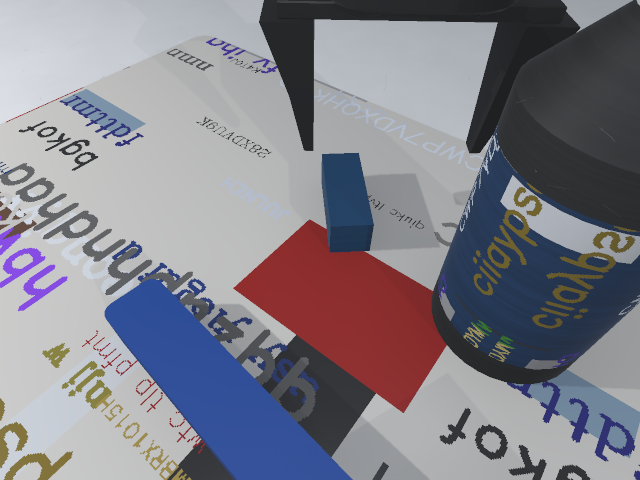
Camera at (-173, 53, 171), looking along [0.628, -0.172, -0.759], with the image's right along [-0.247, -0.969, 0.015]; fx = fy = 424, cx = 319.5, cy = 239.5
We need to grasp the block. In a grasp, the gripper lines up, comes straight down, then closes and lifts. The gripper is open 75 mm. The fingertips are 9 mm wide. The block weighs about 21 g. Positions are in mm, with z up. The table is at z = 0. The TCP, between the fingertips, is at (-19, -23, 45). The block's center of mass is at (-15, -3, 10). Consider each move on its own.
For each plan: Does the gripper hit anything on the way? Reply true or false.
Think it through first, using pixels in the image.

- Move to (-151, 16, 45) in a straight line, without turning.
Path of the gripper's tip: (390, 147) to (424, 455)
Height above the table: 45 mm to 45 mm
After 19 mm, a finger hits the bottle at (596, 53).
Answer: true

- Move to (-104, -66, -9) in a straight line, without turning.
Path of the gripper's tip: (390, 147) to (522, 335)
Height above the table: 45 mm to -9 mm
After 25 mm, the body of the gripper hits the bottle at (541, 72).
Answer: true
